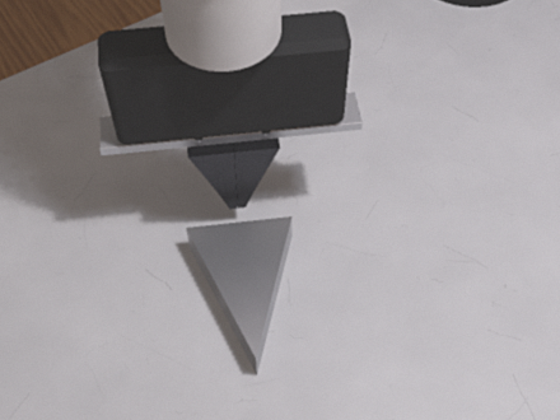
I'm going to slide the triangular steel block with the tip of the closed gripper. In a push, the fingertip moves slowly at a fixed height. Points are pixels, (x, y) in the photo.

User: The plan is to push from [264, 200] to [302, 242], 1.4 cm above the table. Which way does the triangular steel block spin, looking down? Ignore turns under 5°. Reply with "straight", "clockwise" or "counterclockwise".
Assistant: clockwise
